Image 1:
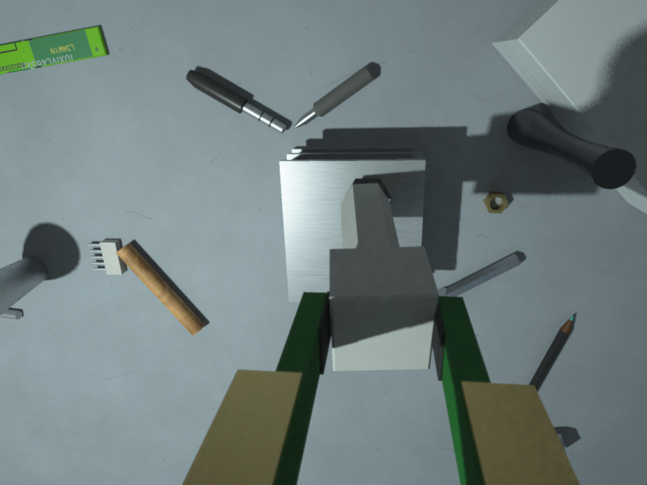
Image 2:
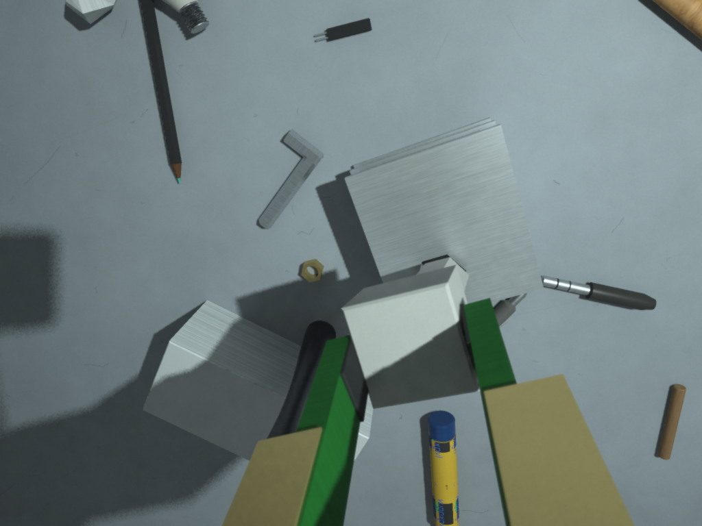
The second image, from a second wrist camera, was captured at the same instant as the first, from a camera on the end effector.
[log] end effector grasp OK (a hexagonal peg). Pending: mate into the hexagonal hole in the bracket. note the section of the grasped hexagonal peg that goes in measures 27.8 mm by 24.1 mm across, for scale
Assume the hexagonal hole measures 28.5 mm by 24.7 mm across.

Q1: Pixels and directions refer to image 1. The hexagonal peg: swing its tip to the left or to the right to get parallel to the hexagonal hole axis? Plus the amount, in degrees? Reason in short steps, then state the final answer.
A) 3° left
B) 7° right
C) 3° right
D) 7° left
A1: Tip at (365, 202)
50 mm back along its center line: (371, 252)
If it were straight, that would be at (360, 233)
The difference has a component of 13.6 px to the right
At about 2.12 px/mm, that's 13.6 / 2.12 = 6.4 mm
Its tail end leans asin(6.4 / 50) = 7° that way, so its tip points to the left
Answer: B
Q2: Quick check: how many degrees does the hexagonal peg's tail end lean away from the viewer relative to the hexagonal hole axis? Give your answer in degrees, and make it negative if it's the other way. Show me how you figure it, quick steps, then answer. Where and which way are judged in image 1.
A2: Tip at (365, 202)
50 mm back along its center line: (371, 252)
If it were straight, that would be at (360, 233)
The difference has a component of 18.9 px away from the viewer
At about 1.96 px/mm, that's 18.9 / 1.96 = 9.6 mm
Its tail end leans asin(9.6 / 50) = 11° that way, so its tip points toward the viewer
Answer: 11
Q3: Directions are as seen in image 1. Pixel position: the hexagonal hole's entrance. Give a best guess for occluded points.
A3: (367, 199)
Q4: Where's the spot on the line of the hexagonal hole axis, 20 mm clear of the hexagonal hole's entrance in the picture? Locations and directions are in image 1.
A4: (366, 209)
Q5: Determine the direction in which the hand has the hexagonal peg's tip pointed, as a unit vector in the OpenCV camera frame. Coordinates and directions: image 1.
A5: [0.01, -0.55, 0.83]
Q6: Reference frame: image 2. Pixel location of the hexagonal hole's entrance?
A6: (440, 277)
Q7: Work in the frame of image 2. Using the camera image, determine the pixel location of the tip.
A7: (443, 281)
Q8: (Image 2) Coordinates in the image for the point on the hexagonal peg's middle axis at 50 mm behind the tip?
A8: (430, 306)
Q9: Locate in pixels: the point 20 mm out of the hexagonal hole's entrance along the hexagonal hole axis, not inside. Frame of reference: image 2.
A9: (442, 292)
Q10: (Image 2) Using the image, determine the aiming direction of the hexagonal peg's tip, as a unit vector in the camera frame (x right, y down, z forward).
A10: [0.29, -0.19, 0.94]
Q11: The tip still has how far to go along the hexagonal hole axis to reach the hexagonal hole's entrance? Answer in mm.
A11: 6.6 mm
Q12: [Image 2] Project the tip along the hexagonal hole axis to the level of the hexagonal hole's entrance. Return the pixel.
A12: (443, 276)
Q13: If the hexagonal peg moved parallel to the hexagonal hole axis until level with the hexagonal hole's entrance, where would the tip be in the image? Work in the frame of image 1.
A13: (365, 199)
